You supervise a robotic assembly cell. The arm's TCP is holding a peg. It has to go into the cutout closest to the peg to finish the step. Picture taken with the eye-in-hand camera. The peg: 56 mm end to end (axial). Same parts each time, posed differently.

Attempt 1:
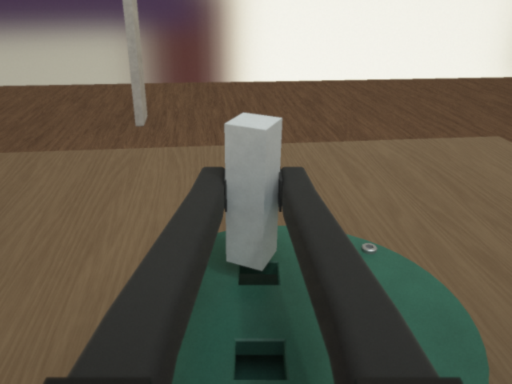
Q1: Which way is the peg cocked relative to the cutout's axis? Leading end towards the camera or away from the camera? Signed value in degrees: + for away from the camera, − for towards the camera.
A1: 1

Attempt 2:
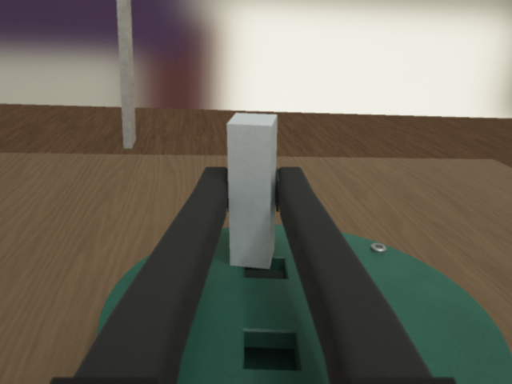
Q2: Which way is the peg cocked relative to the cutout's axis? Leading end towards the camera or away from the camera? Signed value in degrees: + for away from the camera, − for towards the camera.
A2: 3

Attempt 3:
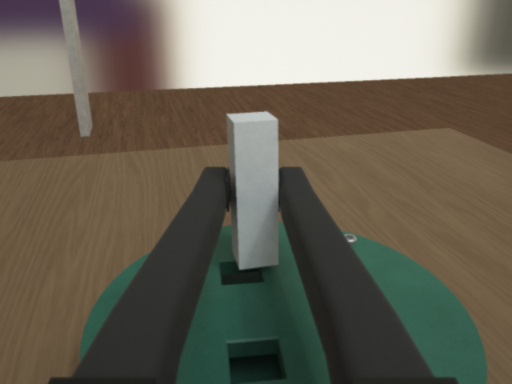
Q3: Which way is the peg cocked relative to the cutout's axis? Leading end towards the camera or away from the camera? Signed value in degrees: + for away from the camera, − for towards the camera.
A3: -3

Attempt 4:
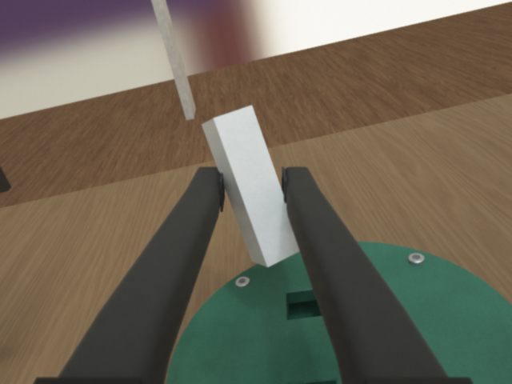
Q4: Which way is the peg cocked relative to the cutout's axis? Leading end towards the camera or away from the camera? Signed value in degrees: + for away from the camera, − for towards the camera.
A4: -19

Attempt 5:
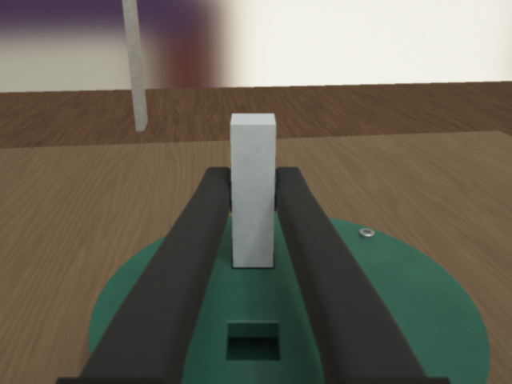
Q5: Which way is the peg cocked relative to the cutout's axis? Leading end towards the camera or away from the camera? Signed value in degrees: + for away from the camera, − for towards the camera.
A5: 0

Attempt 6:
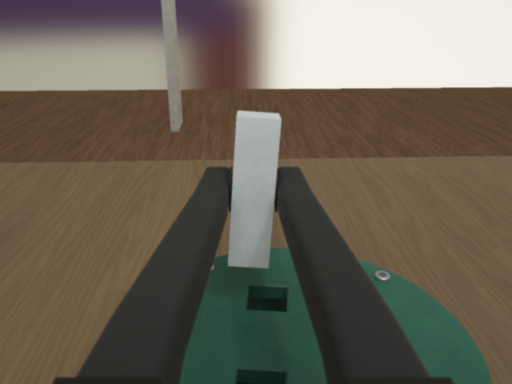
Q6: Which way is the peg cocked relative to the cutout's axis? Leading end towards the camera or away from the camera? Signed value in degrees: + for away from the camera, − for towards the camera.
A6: -6

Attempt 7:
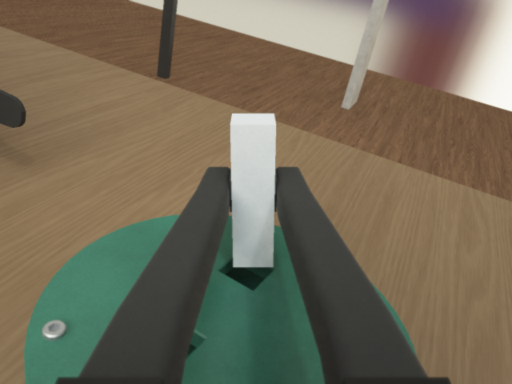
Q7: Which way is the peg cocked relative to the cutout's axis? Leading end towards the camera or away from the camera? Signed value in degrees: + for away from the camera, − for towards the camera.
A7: -4

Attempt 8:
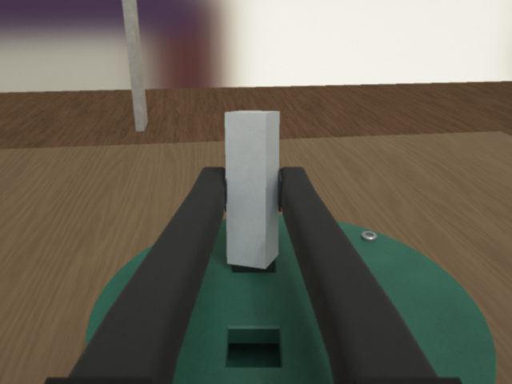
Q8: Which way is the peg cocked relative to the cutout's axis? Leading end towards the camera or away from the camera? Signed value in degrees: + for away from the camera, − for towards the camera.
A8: -11
